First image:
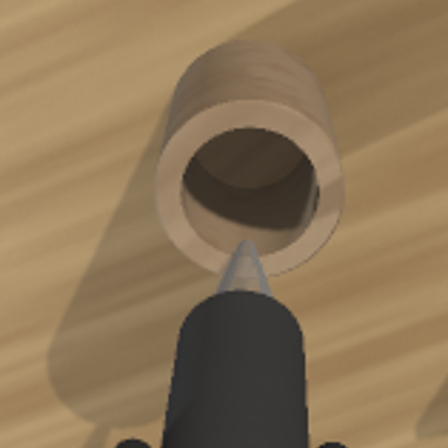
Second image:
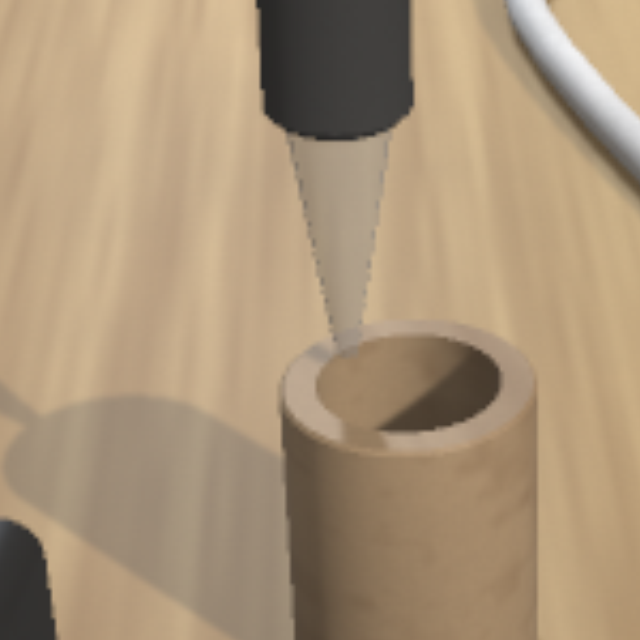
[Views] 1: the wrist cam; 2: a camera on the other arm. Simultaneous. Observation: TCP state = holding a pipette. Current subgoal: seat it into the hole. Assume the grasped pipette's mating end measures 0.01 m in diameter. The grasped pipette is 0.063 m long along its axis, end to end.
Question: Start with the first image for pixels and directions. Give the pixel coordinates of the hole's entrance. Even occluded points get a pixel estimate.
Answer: (249, 194)
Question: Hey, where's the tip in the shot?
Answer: (246, 246)
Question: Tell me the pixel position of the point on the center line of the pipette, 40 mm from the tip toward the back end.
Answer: (237, 418)
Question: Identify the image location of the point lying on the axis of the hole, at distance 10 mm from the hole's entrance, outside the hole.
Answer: (250, 224)
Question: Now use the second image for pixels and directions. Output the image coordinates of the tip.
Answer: (346, 352)
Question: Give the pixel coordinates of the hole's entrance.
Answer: (409, 381)
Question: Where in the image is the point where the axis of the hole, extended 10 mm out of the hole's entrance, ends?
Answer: (406, 291)
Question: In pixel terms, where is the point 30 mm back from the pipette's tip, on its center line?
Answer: (336, 65)
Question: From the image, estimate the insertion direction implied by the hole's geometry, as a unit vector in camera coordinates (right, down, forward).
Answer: [-0.04, 0.88, 0.47]
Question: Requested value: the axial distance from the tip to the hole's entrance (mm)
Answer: 2 mm
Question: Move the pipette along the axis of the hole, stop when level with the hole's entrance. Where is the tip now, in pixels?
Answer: (347, 369)
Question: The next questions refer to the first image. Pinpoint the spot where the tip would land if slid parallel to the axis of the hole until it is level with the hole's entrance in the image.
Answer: (246, 240)
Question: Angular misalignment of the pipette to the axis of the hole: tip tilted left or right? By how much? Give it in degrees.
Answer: Right, 1.3°
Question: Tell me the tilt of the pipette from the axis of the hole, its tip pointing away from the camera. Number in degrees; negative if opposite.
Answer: 0.0
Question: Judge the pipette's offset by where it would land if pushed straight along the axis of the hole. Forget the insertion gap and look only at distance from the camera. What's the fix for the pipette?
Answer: Move it toward the camera.
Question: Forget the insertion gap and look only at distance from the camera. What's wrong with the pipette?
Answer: Too far from the camera.
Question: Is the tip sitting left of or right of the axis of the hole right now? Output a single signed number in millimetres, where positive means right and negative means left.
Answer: 0
